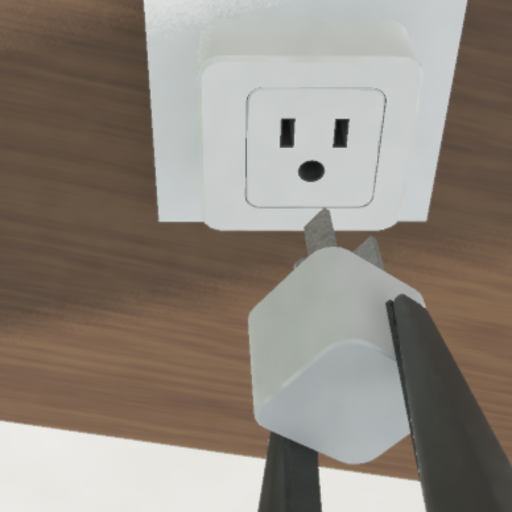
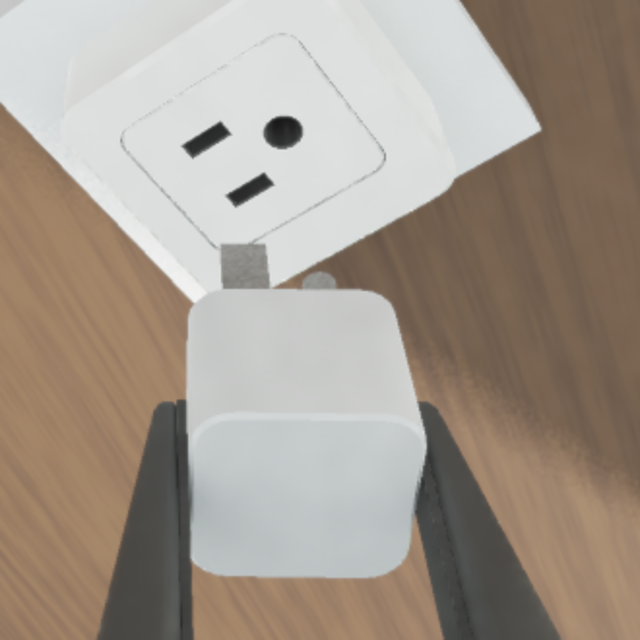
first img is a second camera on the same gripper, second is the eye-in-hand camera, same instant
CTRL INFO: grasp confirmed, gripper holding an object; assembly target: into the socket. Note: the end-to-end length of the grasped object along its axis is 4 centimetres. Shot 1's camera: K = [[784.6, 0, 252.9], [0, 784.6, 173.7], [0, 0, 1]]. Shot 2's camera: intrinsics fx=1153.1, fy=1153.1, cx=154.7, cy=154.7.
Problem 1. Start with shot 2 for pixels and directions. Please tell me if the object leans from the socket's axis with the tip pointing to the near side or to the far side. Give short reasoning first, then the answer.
Tip at [277, 282]
30 mm back along its center line: [295, 438]
If it were straight, that would be at [297, 444]
The difference has a component of 5.9 px to the near side
At about 5.77 px/mm, that's 5.9 / 5.77 = 1.0 mm
Its tail end leans asin(1.0 / 30) = 2° that way, so its tip points to the far side
Answer: Far side
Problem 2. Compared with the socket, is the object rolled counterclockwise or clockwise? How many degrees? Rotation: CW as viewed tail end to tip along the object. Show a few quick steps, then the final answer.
Across its tip, its midline runs from [219, 282] to [335, 283]
Matched to the socket, that would run from [229, 309] to [326, 255]
So it's rolled about 37° clockwise
Answer: 37° clockwise
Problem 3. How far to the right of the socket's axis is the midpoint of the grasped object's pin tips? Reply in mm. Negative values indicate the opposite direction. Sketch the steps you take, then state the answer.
Tip at [277, 282], socket at [253, 150]
Gap along the axis ≈ 34.1 mm
Pushed straight in, it lands at [260, 149]
Its miss has a component of 6.7 px right
Scale that way ≈ 6.04 px/mm
Offset = 6.7 / 6.04 = 1.1 mm
Answer: 1.1
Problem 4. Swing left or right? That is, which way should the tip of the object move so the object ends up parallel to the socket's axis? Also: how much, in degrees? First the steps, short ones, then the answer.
Tip at [277, 282]
30 mm back along its center line: [295, 438]
If it were straight, that would be at [297, 444]
The difference has a component of 1.2 px left
At about 8.38 px/mm, that's 1.2 / 8.38 = 0.1 mm
Its tail end leans asin(0.1 / 30) = 0° that way
Answer: 0°
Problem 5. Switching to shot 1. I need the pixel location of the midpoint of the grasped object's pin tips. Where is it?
[323, 247]
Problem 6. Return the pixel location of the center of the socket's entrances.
[312, 151]
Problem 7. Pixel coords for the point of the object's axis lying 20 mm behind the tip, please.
[336, 319]
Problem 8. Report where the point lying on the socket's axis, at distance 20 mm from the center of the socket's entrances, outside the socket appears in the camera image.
[320, 202]
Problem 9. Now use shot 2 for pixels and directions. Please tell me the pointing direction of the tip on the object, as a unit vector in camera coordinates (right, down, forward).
[0.02, -0.53, 0.85]
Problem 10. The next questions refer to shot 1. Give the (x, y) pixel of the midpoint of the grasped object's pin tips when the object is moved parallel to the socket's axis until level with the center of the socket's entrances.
[310, 154]
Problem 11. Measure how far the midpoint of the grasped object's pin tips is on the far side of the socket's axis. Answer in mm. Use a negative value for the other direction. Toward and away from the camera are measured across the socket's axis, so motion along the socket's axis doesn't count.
0.8
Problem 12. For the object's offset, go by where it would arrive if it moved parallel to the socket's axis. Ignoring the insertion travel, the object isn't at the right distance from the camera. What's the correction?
Bring it closer to the camera.
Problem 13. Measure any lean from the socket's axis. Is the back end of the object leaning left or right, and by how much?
Right, 2°
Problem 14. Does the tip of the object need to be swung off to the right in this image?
Yes.
